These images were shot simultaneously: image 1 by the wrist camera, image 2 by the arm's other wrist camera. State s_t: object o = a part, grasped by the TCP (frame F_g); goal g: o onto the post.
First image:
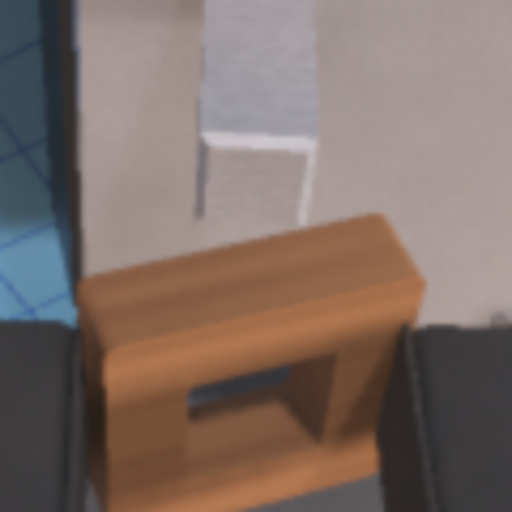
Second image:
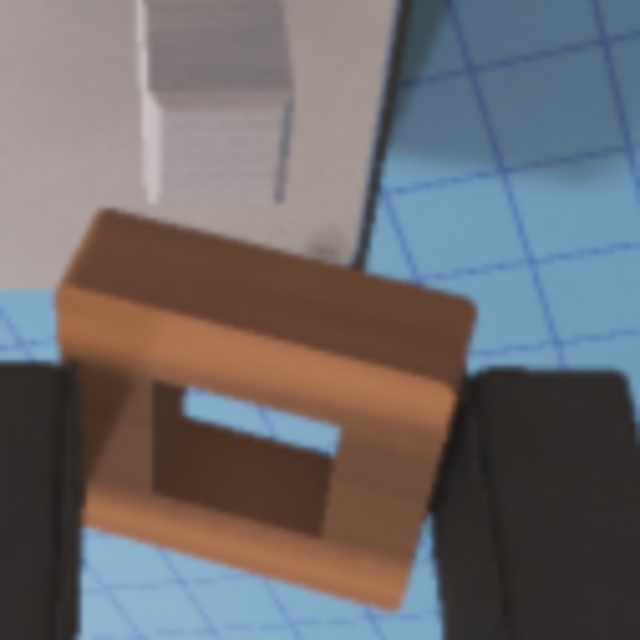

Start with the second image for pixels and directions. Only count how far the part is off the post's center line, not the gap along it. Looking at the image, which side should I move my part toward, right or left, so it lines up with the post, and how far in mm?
Left, 3 mm
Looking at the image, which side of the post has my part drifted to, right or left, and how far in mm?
Right, 3 mm
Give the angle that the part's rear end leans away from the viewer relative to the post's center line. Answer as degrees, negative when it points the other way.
-2.1
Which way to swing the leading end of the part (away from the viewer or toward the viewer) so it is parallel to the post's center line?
Toward
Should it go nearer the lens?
Yes
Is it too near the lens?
No
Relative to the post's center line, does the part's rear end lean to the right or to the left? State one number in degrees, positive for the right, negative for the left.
-20.7
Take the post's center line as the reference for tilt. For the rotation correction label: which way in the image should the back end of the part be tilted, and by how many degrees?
Right, 20.7°
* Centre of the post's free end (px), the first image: (254, 186)
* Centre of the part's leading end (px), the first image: (226, 351)
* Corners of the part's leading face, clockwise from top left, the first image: (74, 275), (387, 207), (346, 410), (86, 477)
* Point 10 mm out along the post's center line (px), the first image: (254, 251)
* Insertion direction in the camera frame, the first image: [0.02, -0.81, 0.58]
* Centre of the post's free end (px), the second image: (219, 157)
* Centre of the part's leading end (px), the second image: (272, 380)
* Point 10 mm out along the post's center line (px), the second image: (226, 235)
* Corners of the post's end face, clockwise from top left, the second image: (160, 109), (283, 109), (274, 202), (158, 203)
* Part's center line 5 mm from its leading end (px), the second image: (254, 425)
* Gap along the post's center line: 26 mm
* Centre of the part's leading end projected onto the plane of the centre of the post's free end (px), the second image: (249, 169)
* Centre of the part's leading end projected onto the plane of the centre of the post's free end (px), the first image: (230, 175)
